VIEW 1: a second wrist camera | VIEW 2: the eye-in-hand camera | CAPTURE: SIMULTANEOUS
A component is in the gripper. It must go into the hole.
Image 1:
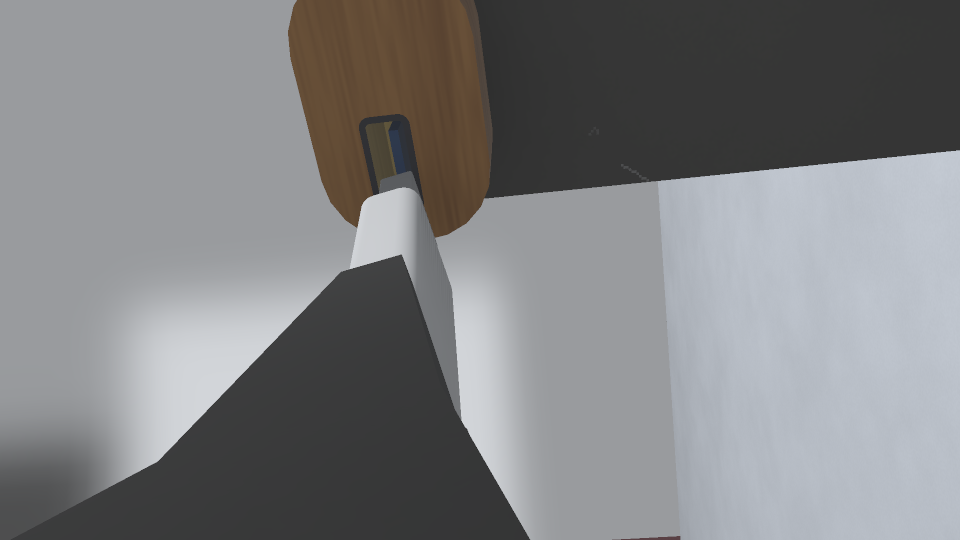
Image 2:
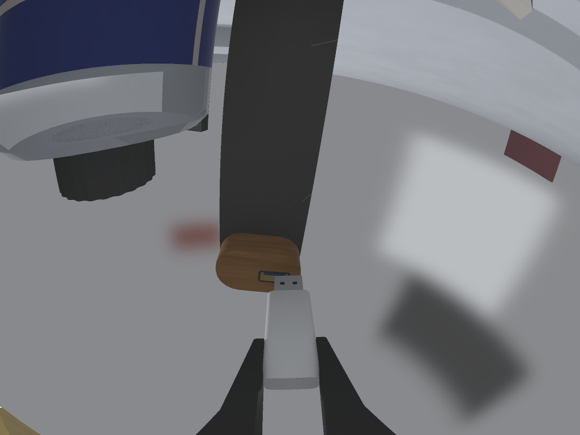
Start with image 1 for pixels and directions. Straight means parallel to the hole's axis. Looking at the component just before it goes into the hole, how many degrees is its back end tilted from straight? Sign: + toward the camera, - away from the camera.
+5°

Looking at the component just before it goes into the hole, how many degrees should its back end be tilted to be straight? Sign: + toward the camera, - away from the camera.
-5°

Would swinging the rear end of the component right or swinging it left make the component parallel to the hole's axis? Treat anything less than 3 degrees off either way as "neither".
Left

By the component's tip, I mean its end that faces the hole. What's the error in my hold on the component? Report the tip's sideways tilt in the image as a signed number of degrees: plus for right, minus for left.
-5°

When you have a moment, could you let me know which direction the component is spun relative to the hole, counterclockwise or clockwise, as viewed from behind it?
Counterclockwise

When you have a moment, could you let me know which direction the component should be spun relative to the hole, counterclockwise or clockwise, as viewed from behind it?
Clockwise

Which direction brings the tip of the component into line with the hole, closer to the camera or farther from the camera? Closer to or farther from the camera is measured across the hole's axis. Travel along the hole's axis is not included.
Closer

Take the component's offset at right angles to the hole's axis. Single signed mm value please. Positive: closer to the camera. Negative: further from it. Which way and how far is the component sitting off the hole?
-4.8
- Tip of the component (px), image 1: x=409, y=213
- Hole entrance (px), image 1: x=392, y=166
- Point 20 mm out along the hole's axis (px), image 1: x=366, y=231
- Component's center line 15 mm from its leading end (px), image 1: x=407, y=261
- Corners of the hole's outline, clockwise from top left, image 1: x=364, y=124, x=402, y=120, x=418, y=205, x=382, y=209
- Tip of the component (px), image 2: x=288, y=279
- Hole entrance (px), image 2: x=274, y=277
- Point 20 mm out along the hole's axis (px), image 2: x=273, y=310
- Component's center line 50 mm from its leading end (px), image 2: x=291, y=375
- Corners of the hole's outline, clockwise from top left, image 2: x=260, y=271, x=288, y=274, x=287, y=282, x=259, y=280
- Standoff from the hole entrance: 2.5 mm
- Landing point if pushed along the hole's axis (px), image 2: x=288, y=275
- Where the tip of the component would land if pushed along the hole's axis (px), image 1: x=411, y=205

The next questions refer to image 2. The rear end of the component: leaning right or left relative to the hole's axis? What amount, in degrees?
Left, 1 degree

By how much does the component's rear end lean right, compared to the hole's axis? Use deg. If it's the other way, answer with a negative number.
-1
